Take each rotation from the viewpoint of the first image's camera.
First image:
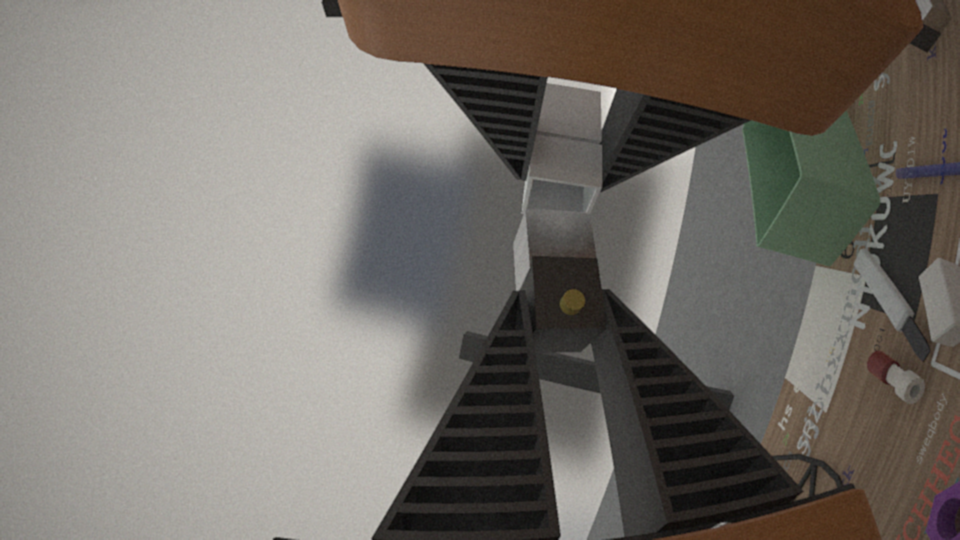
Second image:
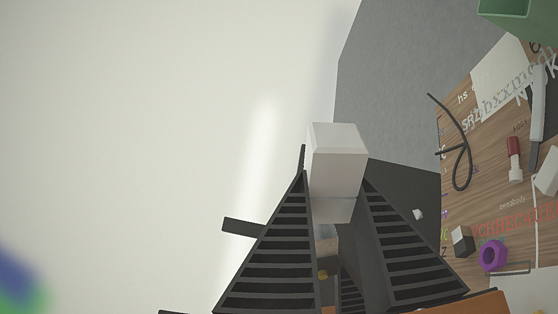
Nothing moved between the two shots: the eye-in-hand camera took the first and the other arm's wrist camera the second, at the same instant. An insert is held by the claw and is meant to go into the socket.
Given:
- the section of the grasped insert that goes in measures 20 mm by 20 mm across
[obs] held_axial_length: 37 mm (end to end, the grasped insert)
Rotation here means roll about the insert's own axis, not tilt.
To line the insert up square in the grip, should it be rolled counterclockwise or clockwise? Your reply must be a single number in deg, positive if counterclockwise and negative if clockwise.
5

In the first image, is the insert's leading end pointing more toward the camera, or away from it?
Away
